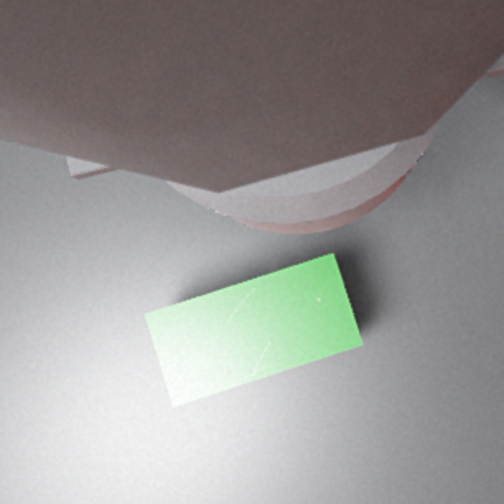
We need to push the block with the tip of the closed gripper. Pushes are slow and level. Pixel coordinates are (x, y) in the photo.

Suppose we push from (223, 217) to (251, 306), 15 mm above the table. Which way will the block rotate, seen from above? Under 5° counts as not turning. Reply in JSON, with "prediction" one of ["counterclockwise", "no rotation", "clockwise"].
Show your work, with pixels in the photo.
In the photo, it goes mostly down.
The center of mass is at (259, 325).
The push's line passes through the center of mass.
Pushing down, through the center of mass, slides it with almost no turn.
Answer: {"prediction": "no rotation"}
